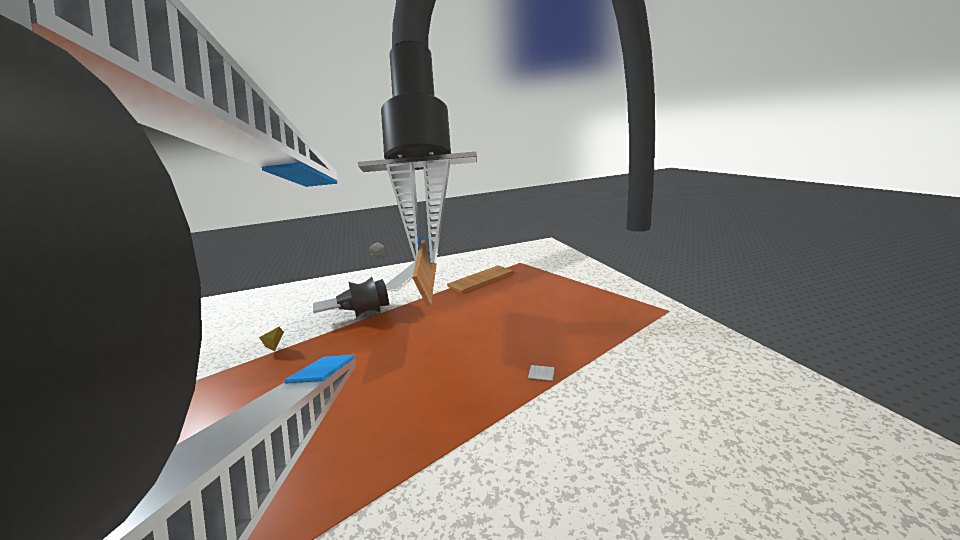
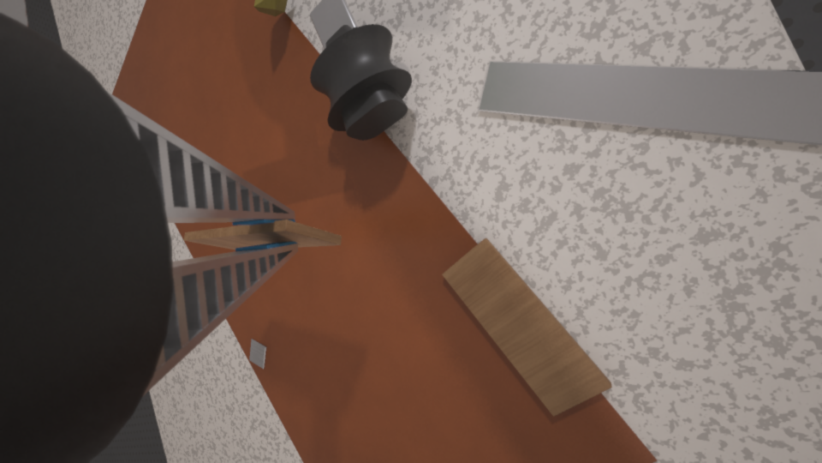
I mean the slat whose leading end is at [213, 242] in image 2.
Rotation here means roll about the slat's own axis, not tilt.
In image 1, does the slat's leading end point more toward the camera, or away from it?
toward
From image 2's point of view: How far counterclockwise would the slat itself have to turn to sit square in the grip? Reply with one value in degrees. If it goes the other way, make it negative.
+16.7
